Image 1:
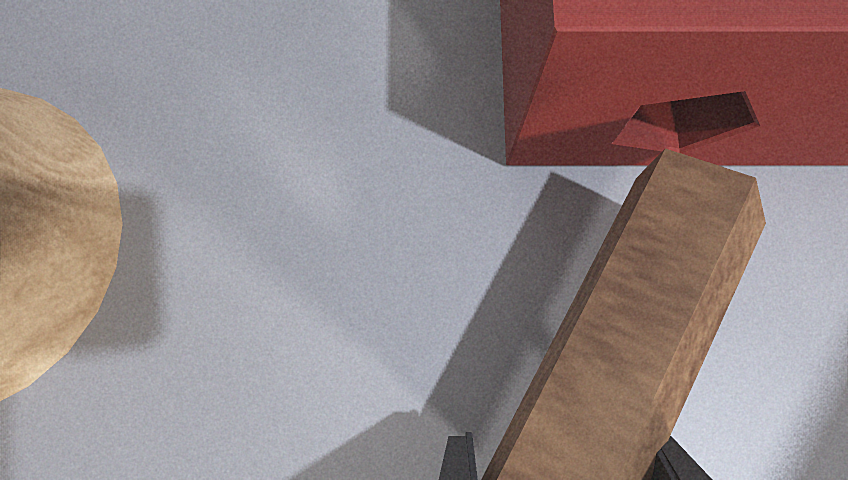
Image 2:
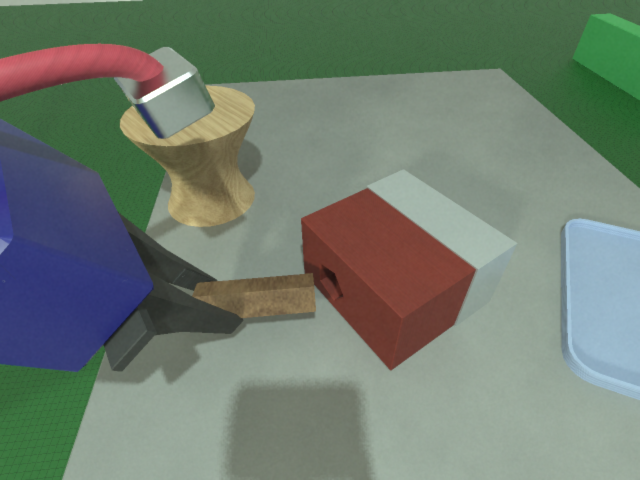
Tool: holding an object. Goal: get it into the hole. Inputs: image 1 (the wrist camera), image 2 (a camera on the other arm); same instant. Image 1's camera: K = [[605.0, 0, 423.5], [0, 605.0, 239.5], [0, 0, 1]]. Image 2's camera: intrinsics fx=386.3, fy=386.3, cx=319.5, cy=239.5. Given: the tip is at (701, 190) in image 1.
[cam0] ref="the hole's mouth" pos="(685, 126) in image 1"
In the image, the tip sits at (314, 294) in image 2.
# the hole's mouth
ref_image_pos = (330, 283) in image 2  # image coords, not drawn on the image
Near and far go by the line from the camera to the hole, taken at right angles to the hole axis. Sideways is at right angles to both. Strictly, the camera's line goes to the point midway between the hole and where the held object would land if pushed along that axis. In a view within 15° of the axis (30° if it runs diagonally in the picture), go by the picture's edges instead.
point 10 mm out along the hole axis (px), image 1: (690, 167)
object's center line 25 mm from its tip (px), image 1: (654, 286)
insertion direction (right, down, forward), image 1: [0.00, -0.97, 0.25]
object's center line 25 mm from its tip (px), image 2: (280, 297)
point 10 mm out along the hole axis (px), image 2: (319, 289)
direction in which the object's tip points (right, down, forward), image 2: [1.00, -0.08, 0.05]
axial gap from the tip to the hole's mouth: 1.55 cm
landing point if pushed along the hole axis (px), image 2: (331, 284)
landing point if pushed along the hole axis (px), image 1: (693, 125)
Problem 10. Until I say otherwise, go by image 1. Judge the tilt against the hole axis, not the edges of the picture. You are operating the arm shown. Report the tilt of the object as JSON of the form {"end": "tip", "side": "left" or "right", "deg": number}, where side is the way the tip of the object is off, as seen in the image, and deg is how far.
{"end": "tip", "side": "right", "deg": 27}
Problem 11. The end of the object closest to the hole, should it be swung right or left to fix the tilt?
It should be swung left.
